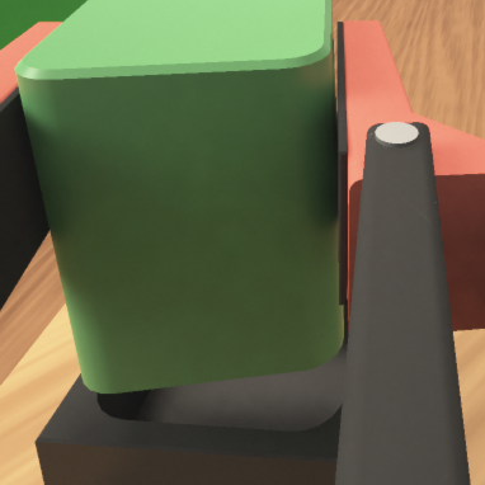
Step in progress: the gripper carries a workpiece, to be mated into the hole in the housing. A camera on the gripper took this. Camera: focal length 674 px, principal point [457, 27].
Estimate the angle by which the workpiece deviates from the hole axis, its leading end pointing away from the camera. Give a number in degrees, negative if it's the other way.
-1
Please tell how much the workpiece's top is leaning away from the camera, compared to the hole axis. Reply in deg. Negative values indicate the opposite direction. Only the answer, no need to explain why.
1
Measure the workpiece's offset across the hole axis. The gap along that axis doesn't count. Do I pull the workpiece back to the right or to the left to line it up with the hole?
right
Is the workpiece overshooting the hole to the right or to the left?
left
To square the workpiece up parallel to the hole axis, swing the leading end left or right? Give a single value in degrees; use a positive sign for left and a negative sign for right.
2
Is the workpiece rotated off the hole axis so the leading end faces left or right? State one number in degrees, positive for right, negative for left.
2
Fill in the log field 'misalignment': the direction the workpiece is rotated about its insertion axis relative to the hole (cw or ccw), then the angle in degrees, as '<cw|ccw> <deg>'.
ccw 11
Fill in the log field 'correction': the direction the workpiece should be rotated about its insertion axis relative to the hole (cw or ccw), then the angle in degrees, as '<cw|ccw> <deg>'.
cw 11
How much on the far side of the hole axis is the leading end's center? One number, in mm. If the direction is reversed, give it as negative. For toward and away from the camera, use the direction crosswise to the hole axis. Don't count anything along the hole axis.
-5.1
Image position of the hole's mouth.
[248, 326]
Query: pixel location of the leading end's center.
[230, 294]
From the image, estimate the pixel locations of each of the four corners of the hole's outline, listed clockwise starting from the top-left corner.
[184, 247], [374, 260], [336, 434], [78, 416]
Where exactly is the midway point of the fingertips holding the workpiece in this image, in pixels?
[220, 81]
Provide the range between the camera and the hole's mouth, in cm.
13.8 cm
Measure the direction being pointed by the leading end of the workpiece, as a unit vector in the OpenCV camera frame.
[-0.02, 0.94, 0.34]
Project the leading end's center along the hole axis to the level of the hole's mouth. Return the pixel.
[234, 351]
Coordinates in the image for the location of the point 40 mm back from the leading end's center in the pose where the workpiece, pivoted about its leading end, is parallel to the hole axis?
[214, 76]
